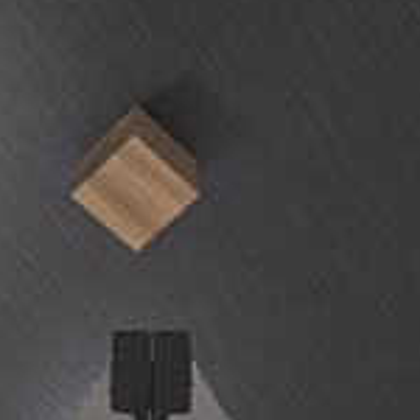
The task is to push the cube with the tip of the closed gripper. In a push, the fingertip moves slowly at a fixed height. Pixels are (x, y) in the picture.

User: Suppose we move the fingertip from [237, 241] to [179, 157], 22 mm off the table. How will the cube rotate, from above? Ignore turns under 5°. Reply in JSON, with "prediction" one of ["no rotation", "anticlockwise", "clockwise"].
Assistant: {"prediction": "anticlockwise"}
